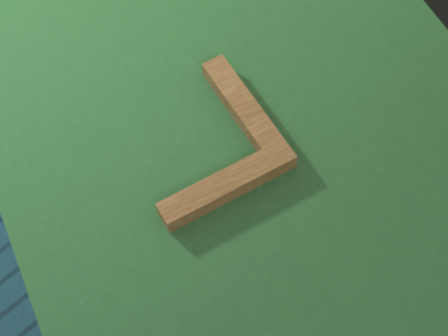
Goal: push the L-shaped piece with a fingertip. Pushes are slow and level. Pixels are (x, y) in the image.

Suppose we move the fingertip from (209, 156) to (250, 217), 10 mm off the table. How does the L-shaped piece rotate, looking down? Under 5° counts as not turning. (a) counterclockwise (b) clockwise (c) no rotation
a
